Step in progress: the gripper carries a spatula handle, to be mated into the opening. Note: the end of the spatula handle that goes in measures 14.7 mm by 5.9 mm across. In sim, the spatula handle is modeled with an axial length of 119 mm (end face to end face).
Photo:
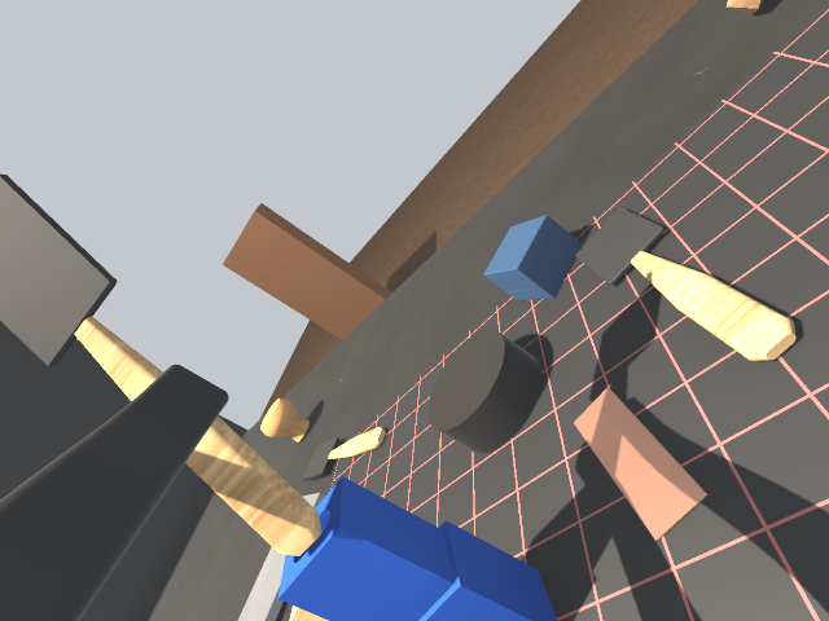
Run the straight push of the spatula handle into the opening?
Not yet. Swing the spatula handle's tail end 16° down in the image and 12° towards the camera, pivoting on its leading end. Shift the spatula handle 2 mm up in the image and 7 mm away from the camera. Then guide it straight in.
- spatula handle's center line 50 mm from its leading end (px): (166, 405)
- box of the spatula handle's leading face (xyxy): [298, 531, 321, 556]
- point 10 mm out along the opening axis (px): (278, 519)
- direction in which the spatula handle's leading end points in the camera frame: [0.73, 0.69, -0.02]
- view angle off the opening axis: 70°
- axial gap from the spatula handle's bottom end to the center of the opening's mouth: 2 mm
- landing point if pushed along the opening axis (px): (316, 546)
